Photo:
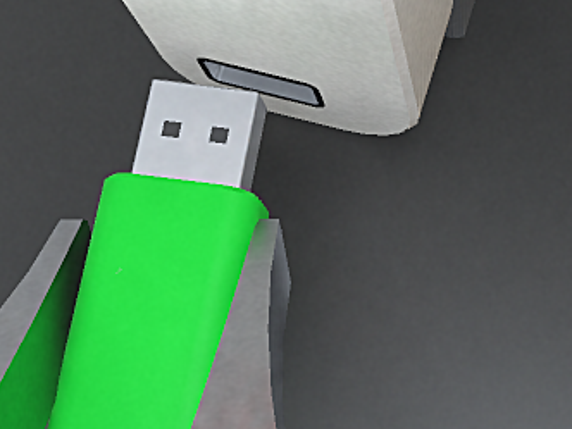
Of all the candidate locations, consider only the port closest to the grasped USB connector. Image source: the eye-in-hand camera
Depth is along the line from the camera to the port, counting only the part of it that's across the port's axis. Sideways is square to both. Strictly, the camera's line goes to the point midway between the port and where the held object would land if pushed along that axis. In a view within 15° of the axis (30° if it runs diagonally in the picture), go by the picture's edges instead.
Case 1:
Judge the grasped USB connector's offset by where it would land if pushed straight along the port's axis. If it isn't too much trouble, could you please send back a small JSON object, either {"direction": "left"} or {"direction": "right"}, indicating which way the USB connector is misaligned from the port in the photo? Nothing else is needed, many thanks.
{"direction": "left"}
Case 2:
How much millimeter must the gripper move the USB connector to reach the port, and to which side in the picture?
5 mm to the right
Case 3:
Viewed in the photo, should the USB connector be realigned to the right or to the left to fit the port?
Right
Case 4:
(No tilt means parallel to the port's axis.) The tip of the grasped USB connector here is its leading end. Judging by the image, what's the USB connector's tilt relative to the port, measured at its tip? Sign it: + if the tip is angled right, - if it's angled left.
-7°
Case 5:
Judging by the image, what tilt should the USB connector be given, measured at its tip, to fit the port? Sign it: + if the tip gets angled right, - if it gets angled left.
7°
